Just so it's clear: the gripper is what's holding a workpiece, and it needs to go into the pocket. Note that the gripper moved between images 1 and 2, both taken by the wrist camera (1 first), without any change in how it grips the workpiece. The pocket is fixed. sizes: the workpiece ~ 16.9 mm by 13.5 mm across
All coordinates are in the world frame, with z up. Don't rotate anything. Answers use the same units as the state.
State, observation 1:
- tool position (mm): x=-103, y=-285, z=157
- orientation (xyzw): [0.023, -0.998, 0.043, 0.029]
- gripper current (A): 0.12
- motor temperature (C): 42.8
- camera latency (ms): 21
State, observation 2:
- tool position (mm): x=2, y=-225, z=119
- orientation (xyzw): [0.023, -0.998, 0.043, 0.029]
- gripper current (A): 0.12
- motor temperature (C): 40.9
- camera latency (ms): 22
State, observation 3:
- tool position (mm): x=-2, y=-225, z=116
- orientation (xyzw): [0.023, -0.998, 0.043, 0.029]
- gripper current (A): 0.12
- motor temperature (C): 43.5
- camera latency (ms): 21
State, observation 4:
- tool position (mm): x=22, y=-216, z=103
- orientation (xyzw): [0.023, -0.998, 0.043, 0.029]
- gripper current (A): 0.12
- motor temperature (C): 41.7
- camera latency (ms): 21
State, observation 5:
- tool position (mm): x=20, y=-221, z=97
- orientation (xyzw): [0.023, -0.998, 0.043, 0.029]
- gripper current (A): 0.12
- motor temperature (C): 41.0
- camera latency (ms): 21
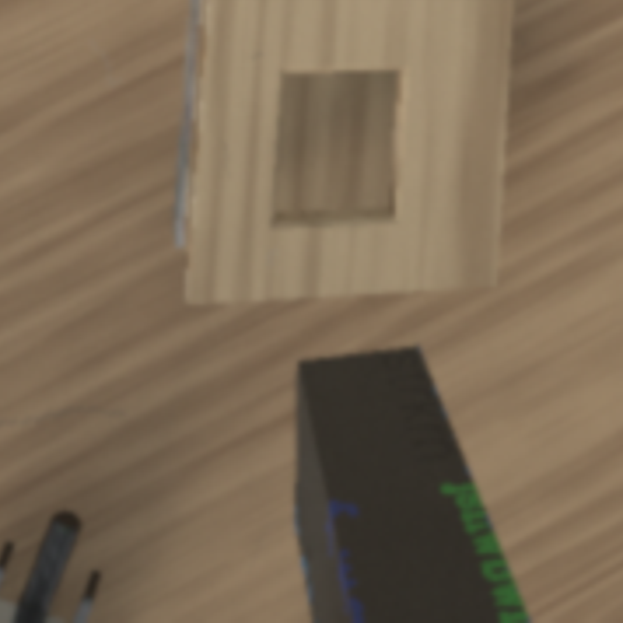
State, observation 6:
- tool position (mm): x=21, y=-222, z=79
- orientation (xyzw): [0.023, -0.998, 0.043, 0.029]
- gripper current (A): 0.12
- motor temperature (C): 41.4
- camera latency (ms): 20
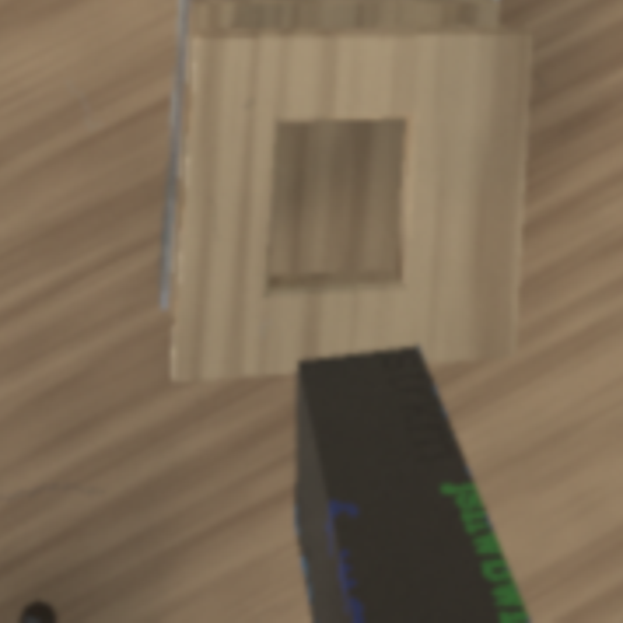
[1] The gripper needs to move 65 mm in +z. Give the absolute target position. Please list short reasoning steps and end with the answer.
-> Now at x=21, y=-222, z=79
Move by x=0, y=0, z=65
x: 21 + 0 = 21
y: -222 + 0 = -222
z: 79 + 65 = 144
=> x=21, y=-222, z=144
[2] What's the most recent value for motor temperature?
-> 41.4 C
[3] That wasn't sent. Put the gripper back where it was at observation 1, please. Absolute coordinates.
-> x=-103, y=-285, z=157
